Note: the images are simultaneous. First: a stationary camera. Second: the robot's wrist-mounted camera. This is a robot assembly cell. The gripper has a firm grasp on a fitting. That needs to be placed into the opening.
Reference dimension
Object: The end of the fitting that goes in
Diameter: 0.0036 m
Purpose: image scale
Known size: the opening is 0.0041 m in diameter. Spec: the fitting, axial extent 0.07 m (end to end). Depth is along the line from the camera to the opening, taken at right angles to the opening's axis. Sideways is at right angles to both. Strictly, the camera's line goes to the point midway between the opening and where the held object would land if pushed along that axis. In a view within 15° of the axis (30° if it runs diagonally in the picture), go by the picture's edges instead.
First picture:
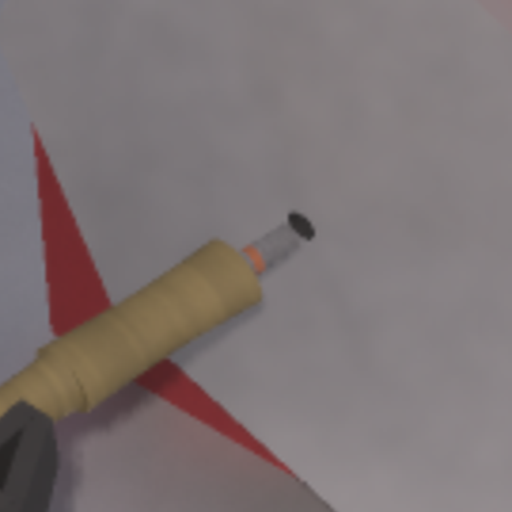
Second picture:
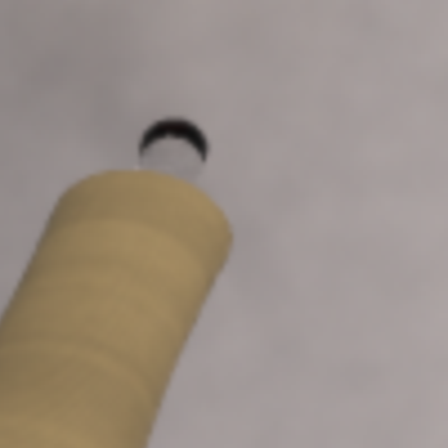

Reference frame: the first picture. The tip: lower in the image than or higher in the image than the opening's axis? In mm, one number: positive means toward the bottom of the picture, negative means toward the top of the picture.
0
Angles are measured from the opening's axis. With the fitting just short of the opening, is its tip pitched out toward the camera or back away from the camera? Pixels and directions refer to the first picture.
Out toward the camera
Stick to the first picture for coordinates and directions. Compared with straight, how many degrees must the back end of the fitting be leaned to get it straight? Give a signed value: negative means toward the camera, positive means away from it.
-6°
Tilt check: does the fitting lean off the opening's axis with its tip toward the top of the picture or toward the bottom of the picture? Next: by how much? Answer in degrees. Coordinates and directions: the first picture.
down, 11°
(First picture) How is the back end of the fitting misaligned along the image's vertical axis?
Tilted up
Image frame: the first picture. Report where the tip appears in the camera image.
(290, 235)
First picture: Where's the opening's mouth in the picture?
(301, 226)
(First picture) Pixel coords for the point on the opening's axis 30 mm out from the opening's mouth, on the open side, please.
(144, 380)
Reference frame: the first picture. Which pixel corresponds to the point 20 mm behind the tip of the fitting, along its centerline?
(160, 318)
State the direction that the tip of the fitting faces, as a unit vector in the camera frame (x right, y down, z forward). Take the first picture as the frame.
[0.77, -0.52, 0.38]
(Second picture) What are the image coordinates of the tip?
(173, 164)
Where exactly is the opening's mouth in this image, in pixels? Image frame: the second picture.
(173, 149)
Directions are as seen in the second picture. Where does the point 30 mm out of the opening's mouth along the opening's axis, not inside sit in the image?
(179, 442)
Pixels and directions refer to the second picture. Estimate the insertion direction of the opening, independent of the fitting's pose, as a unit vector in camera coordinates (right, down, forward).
[-0.03, -0.46, 0.89]
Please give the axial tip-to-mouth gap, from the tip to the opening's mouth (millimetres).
2 mm
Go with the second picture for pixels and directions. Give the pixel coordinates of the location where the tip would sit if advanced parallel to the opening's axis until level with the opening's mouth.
(173, 149)
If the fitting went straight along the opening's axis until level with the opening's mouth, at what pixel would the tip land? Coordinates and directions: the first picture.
(301, 225)
